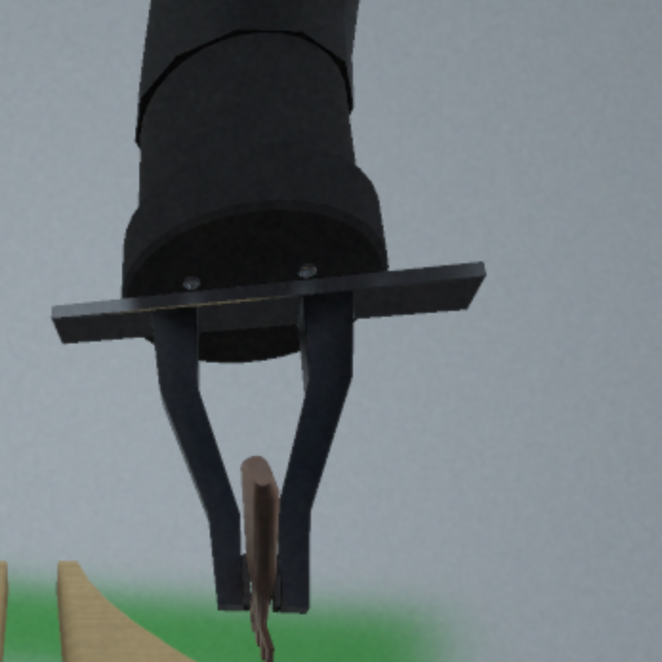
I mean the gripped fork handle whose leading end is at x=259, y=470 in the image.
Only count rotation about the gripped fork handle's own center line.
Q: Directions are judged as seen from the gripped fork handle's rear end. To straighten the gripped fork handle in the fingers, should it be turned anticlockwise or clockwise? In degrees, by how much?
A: Anticlockwise, 15°
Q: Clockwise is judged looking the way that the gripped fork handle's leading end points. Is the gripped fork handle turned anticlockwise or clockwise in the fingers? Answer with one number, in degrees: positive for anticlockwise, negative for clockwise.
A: -15
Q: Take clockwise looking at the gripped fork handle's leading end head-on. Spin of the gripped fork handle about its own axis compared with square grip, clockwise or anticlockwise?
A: Anticlockwise
